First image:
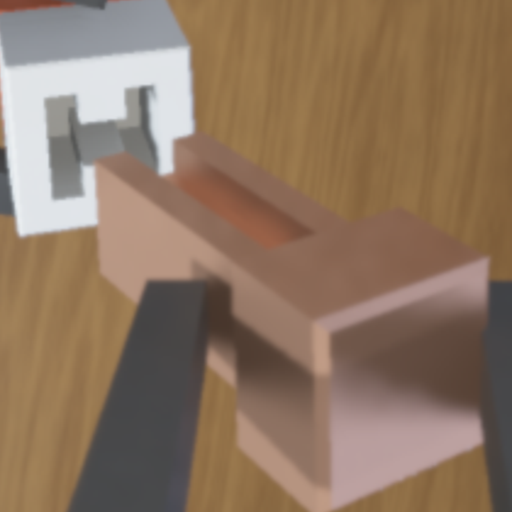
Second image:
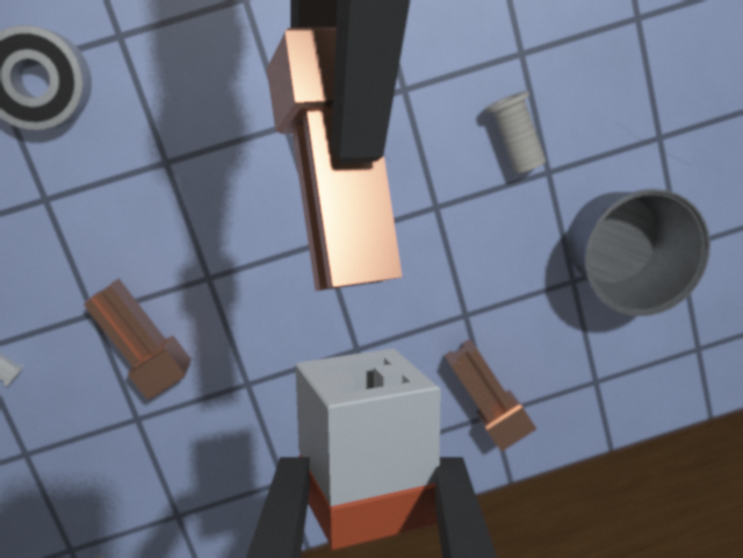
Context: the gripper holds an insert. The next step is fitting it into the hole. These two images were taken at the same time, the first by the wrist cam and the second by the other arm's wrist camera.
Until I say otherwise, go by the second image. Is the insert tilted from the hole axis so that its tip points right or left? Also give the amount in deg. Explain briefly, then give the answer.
Tip at (357, 284)
50 mm back along its center line: (321, 46)
If it were straight, that would be at (353, 26)
The difference has a component of 34.0 px left
At about 5.08 px/mm, that's 34.0 / 5.08 = 6.7 mm
Its back end leans asin(6.7 / 50) = 8° that way, so its tip points right
Answer: right, 8°
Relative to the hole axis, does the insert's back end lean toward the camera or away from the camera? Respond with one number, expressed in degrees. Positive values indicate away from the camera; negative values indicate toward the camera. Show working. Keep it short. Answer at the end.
If it were straight, the insert would be seen about 74° from end-on
It's seen about 92° from end-on
Its back end leans 92 - 74 = 18° away from the camera, so its tip points toward the camera
Answer: 18
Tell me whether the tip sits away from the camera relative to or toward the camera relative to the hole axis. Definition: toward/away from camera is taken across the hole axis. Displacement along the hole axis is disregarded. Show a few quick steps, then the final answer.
The second image: tip at (357, 284), hole at (364, 374)
The first image: tip at (151, 200), hole at (104, 142)
Let g be the gap along the axis, d the offset away from the second image's camera, and s the offset to the right in the second image
s ≈ -1.3 mm
In the second image it looks 18.2 mm out along the axis: 0.92 g + 0.39 d = 18.2
In the first image it looks 3.2 mm across the axis (right is positive): 0.85 d - 0.53 s = 3.2
Solving: g = 18.5 mm, d = 3.0 mm
Answer: away
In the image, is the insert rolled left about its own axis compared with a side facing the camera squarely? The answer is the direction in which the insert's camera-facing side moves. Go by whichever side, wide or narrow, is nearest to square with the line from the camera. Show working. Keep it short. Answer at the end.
Across its tip, its midline runs from (323, 289) to (389, 279)
Square to the camera, that would run from (322, 289) to (391, 279)
So it's rolled about 18° right
Answer: no
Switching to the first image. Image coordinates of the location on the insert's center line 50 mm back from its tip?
(409, 388)
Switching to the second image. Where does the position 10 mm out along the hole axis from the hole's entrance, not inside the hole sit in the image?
(364, 328)
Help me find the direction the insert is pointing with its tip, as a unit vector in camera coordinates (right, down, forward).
[0.15, 0.99, -0.04]
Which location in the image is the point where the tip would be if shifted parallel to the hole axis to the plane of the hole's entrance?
(358, 368)
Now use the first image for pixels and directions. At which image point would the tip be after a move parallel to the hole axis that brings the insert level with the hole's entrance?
(129, 138)
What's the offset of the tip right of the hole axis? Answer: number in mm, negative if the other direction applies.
3.2
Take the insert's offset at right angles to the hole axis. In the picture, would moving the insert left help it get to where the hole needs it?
Yes
